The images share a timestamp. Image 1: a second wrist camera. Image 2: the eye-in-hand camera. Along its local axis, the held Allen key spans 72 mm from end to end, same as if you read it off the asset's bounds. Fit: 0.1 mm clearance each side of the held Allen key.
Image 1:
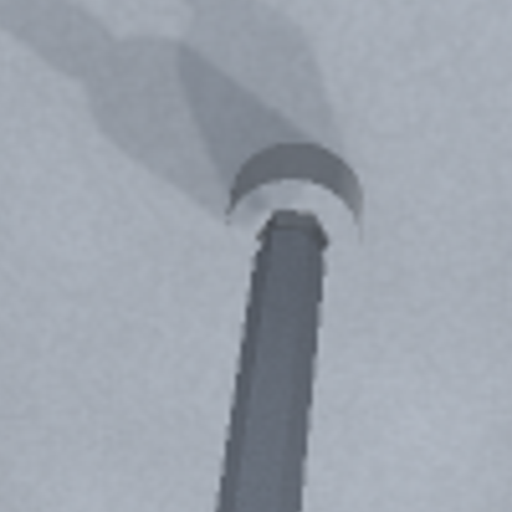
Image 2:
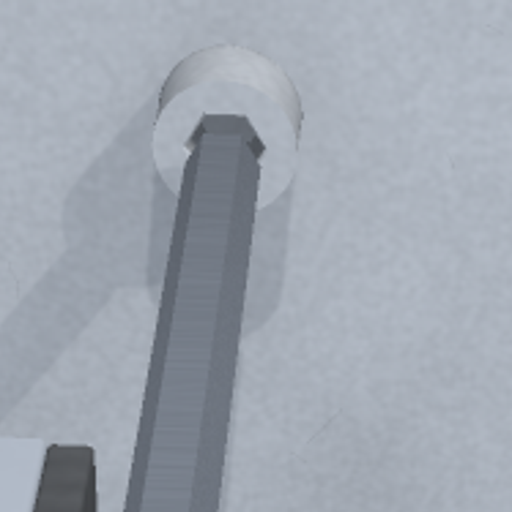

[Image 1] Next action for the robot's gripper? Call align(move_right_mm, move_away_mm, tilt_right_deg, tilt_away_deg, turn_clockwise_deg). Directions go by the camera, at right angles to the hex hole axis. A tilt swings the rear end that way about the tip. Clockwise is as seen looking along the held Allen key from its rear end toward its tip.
align(0.0, 0.0, 0, 0, 0)
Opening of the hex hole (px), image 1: (292, 240)
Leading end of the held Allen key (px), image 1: (290, 255)
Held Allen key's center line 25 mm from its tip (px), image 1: (263, 471)
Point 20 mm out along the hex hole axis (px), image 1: (270, 403)
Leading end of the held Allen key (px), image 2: (223, 163)
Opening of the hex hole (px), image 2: (225, 149)
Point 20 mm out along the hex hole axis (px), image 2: (202, 299)
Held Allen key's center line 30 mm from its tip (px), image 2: (186, 404)
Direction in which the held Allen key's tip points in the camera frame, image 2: [-0.01, -0.65, 0.76]
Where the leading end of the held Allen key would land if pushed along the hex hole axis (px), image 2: (225, 149)
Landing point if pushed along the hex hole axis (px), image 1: (292, 240)
